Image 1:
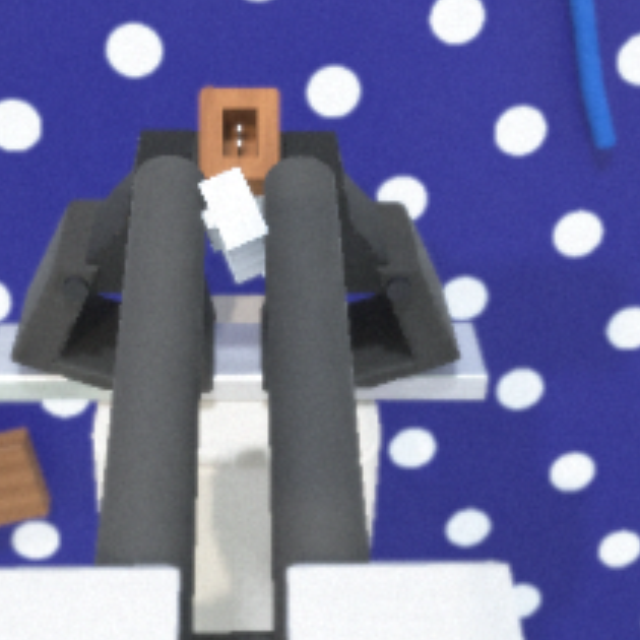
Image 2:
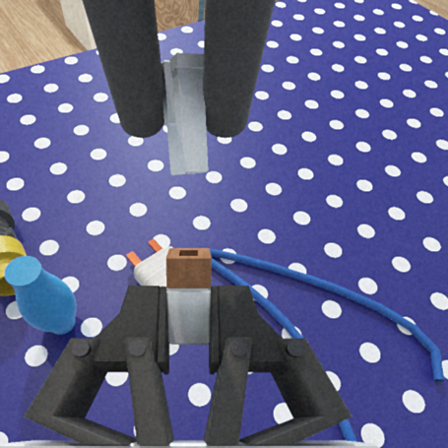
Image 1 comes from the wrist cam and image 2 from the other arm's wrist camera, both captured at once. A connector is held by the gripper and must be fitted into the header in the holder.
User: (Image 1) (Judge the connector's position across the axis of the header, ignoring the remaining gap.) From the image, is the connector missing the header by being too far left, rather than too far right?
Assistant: No

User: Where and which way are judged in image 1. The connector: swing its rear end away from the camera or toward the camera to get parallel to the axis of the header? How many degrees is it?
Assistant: away, 0.4°

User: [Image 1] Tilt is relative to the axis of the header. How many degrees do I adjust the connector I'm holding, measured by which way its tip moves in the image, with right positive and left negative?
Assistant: -3.8°

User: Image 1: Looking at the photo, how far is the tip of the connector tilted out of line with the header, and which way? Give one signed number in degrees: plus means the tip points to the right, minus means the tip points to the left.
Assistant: 3.8°

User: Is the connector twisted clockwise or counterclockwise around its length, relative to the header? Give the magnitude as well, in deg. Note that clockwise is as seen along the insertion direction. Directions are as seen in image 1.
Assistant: counterclockwise, 23.2°

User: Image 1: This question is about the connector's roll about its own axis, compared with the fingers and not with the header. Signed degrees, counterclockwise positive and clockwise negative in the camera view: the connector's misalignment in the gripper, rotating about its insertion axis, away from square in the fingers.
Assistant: 23.2°

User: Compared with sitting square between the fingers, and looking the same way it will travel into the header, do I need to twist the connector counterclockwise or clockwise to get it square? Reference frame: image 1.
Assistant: clockwise

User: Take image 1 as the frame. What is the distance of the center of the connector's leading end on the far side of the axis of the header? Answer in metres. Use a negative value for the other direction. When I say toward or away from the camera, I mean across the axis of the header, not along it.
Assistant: -0.0274

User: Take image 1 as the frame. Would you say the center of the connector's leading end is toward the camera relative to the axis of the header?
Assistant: yes

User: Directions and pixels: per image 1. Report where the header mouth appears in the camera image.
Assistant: (239, 132)

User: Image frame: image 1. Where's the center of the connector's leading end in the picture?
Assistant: (242, 252)

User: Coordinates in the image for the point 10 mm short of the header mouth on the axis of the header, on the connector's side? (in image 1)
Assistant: (239, 107)

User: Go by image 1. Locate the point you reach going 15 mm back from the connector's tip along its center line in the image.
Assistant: (235, 219)

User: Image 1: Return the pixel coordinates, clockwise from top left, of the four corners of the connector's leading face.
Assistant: (215, 234), (247, 220), (270, 270), (237, 284)

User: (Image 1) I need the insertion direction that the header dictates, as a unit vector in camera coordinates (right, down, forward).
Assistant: [-0.06, 0.33, 0.94]

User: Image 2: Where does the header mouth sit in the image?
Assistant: (188, 252)

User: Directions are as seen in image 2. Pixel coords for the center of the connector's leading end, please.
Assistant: (188, 173)

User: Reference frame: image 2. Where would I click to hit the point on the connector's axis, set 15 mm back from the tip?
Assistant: (183, 90)

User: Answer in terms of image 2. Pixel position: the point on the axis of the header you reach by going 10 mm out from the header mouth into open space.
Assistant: (188, 219)

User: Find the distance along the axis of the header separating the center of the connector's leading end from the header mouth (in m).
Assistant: 0.0221 m

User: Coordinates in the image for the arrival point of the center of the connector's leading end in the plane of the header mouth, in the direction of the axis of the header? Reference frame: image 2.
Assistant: (189, 277)

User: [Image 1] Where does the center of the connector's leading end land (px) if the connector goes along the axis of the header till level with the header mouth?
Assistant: (241, 292)
